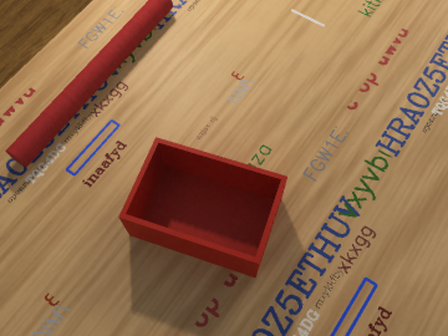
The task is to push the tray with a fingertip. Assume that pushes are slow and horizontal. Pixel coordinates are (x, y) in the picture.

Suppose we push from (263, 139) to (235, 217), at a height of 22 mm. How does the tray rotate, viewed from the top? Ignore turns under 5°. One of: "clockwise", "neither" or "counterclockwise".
clockwise
